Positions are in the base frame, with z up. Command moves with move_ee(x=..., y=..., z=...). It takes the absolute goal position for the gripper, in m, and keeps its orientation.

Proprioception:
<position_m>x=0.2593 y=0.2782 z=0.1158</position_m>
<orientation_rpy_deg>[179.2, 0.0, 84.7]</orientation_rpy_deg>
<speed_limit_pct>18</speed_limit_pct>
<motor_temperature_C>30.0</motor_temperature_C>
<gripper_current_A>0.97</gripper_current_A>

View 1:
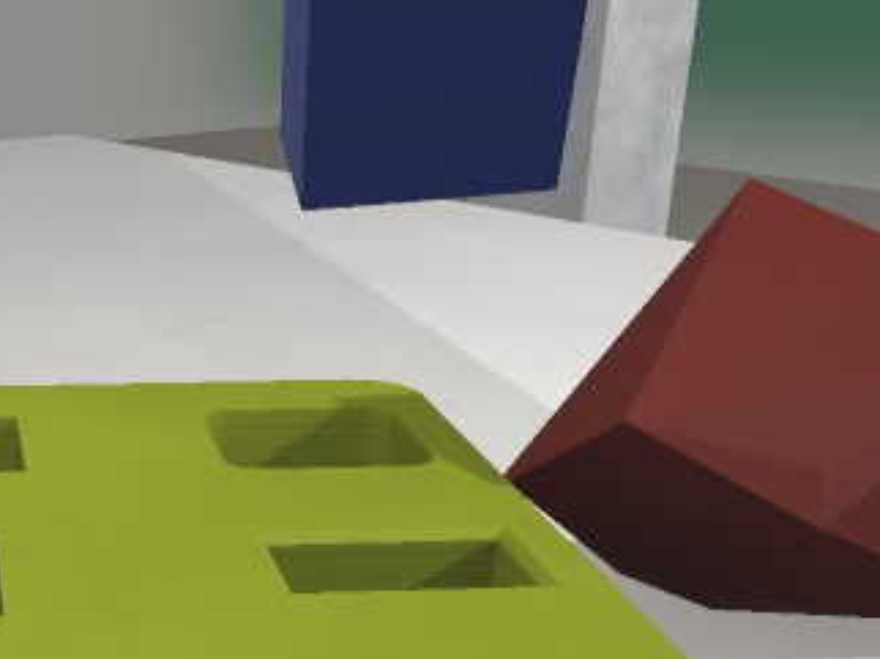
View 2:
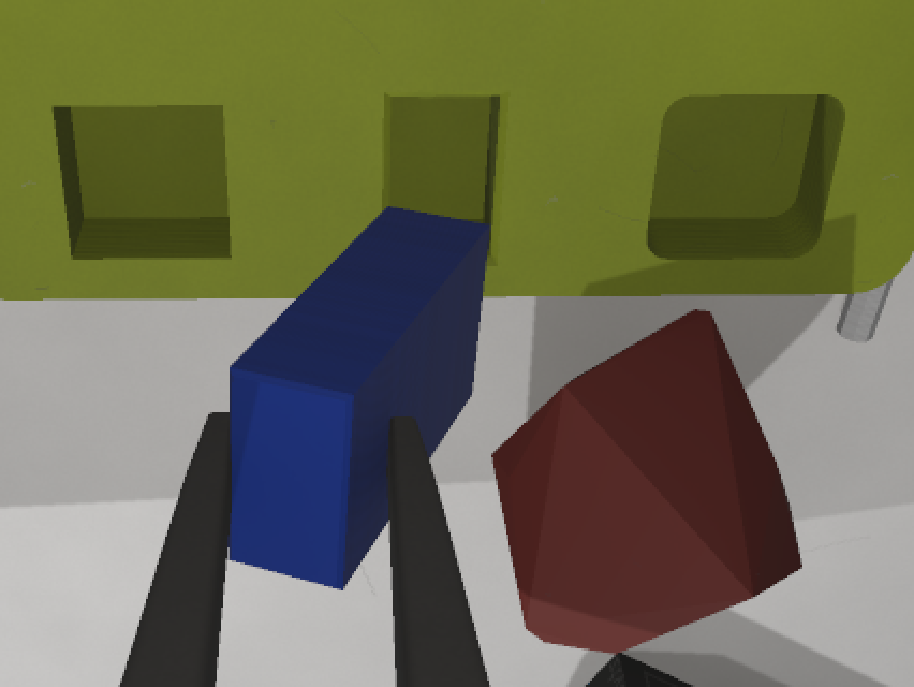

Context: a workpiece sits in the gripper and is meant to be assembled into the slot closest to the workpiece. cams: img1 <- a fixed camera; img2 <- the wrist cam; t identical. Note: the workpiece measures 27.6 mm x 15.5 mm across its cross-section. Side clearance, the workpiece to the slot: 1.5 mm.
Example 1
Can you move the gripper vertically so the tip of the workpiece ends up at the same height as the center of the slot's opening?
move_ee(x=0.2593, y=0.2782, z=0.0679)
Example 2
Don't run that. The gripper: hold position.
move_ee(x=0.2593, y=0.2782, z=0.1158)
